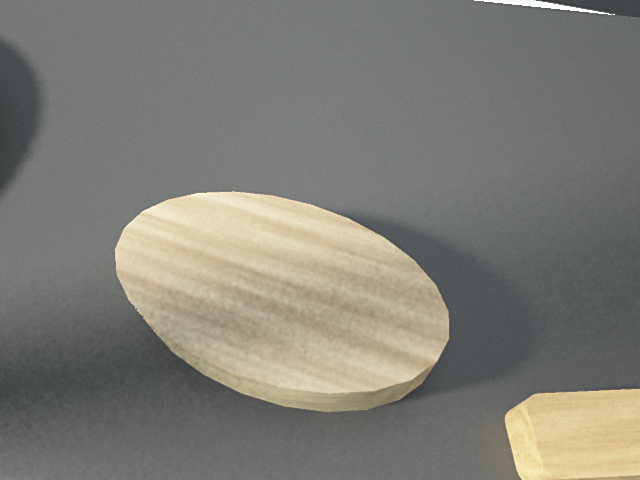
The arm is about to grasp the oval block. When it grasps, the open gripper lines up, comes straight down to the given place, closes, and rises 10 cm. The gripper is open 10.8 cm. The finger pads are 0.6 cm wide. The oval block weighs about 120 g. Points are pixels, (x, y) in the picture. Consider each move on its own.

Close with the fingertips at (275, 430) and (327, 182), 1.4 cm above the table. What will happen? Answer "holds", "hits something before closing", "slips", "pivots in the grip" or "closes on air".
holds

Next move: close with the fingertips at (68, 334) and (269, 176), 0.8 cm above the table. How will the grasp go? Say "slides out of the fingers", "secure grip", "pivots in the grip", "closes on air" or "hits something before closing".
slides out of the fingers

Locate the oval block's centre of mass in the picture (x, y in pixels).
(277, 295)

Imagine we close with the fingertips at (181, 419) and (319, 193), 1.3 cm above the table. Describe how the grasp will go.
It's held firmly, and lifts cleanly.

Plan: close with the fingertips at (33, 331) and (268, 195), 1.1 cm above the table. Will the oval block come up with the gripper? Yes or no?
No

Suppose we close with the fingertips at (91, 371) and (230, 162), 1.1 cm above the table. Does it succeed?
No
